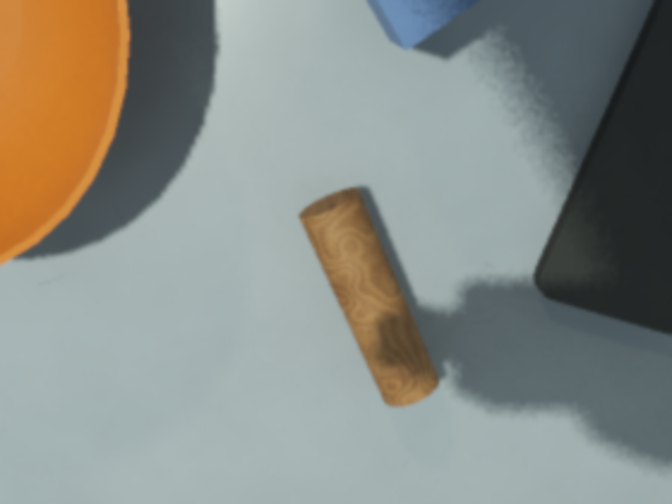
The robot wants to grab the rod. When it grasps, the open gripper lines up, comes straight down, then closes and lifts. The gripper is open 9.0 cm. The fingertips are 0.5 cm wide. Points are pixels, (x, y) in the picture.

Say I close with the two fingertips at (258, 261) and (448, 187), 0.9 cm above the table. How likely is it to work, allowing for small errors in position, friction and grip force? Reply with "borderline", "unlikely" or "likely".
likely
